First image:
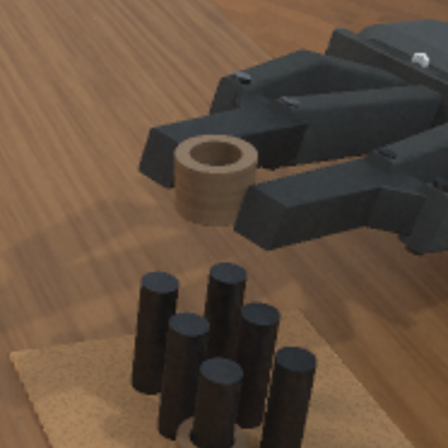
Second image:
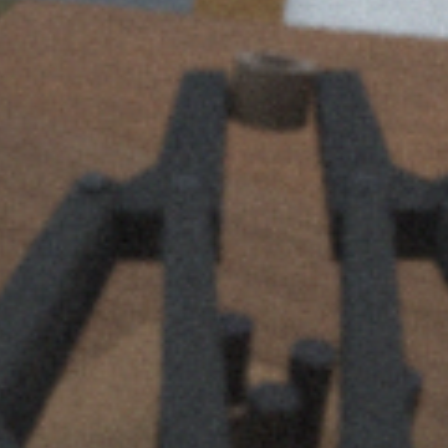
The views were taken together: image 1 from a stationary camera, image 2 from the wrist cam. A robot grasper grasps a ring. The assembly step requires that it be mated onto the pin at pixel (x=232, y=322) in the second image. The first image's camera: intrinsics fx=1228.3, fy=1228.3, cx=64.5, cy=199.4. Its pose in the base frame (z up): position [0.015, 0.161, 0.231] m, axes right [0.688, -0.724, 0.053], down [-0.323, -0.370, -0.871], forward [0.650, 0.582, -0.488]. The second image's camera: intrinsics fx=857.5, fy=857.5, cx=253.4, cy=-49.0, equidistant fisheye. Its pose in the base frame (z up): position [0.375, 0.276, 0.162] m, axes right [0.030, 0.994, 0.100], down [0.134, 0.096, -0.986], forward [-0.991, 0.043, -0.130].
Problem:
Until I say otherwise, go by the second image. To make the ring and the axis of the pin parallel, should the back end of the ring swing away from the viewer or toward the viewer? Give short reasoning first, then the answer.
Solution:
If it were straight, the ring would be seen about 71° from end-on
It's seen about 76° from end-on
Its back end leans 76 - 71 = 5° away from the viewer, so its lower end points toward the viewer
Answer: toward

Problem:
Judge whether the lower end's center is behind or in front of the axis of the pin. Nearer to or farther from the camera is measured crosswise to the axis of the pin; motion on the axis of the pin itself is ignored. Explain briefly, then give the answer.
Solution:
The second image: lower end at (267, 120), pin at (232, 322)
The first image: lower end at (214, 206), pin at (221, 370)
Let g be the gap along the axis, d the offset away from the second image's camera, and s the offset to the right in the second image
s ≈ 2.6 mm
In the second image it looks 42.3 mm out along the axis: 0.85 g + 0.53 d = 42.3
In the first image it looks 33.9 mm out along the axis: 0.81 g - 0.48 d + 0.35 s = 33.9
Solving: g = 45.1 mm, d = 7.4 mm
Answer: behind

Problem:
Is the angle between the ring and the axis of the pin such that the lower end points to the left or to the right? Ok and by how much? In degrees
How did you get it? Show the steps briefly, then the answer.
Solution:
Lower end at (267, 120)
10 mm back along its center line: (274, 74)
If it were straight, that would be at (272, 74)
The difference has a component of 2.1 px to the right
At about 4.88 px/mm, that's 2.1 / 4.88 = 0.4 mm
Its back end leans asin(0.4 / 10) = 2° that way, so its lower end points to the left
Answer: 2° left
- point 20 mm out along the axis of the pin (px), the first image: (231, 299)
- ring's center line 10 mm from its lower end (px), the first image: (215, 165)
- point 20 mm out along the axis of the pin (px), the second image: (240, 243)
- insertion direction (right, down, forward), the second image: [-0.10, 0.99, 0.13]
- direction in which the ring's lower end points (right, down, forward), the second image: [-0.15, 0.99, 0.06]
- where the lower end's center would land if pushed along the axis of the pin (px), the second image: (245, 306)
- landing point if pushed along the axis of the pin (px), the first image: (192, 377)
